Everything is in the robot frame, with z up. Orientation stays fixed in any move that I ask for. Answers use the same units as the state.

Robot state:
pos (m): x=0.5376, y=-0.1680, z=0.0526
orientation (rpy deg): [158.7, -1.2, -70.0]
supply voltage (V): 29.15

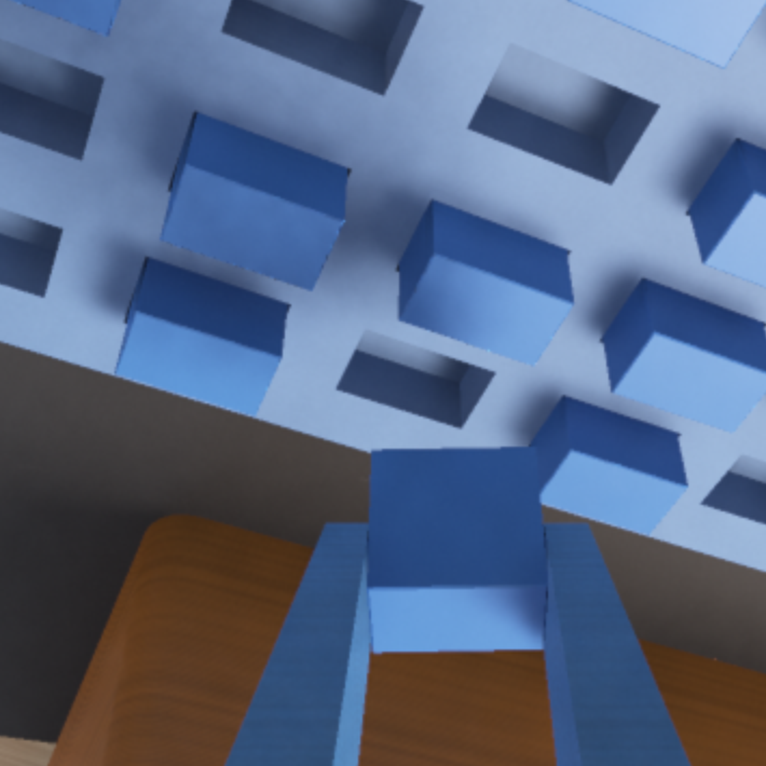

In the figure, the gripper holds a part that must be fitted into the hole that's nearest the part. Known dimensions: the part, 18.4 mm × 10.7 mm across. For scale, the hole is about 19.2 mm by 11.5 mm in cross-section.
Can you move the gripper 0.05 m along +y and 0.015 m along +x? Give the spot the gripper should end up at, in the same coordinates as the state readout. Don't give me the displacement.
x=0.5526, y=-0.1180, z=0.0526
